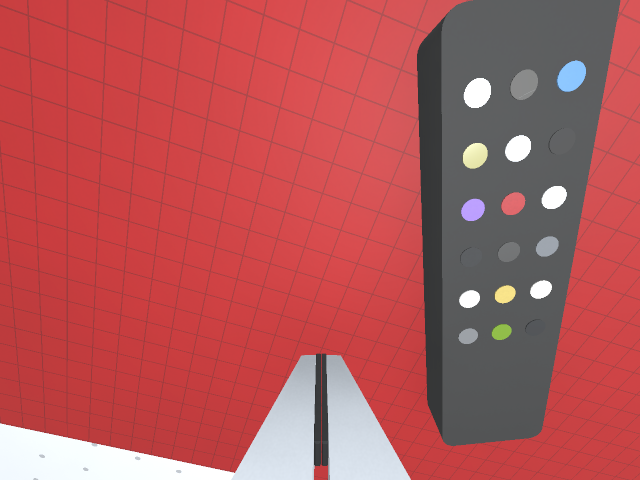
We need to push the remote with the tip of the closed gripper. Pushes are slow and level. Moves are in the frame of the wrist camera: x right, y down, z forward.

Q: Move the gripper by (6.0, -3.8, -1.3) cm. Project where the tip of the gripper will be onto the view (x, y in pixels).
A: (486, 277)

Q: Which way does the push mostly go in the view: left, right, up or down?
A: right

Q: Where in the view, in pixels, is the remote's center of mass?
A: (489, 272)

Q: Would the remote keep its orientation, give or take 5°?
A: Yes.
